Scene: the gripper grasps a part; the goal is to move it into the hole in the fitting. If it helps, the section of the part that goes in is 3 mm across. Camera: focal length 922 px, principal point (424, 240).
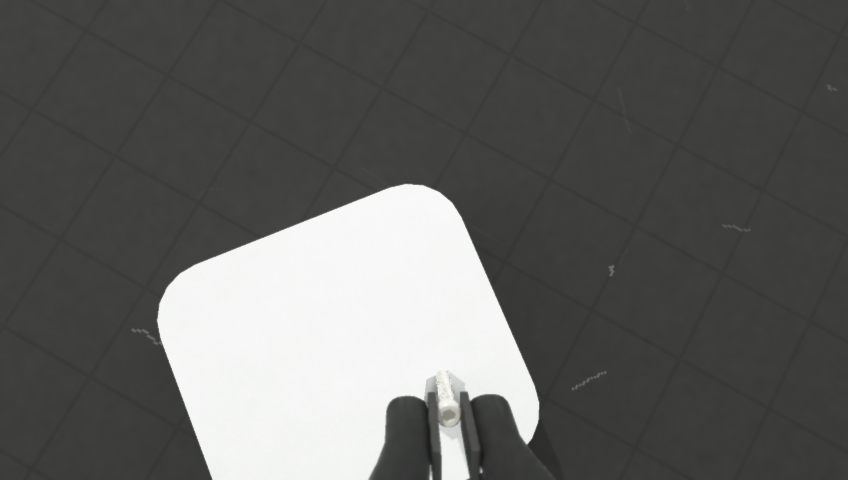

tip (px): (442, 375)
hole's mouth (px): (445, 392)
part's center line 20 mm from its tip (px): (447, 408)
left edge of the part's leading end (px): (435, 375)
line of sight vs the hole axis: 4°
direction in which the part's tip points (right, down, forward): [-0.02, -0.16, 0.99]
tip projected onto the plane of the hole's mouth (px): (442, 376)

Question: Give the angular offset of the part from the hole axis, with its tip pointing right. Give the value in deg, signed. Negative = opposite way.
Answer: 1

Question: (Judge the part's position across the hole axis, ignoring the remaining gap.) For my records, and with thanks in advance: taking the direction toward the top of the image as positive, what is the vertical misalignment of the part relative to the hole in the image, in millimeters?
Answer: +3.3 mm

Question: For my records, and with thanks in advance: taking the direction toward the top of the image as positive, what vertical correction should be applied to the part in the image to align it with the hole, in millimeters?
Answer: -3.3 mm

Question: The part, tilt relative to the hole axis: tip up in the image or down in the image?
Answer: up

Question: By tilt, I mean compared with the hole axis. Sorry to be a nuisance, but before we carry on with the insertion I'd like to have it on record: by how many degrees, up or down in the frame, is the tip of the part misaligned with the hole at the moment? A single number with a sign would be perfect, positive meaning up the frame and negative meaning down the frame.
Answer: +20°
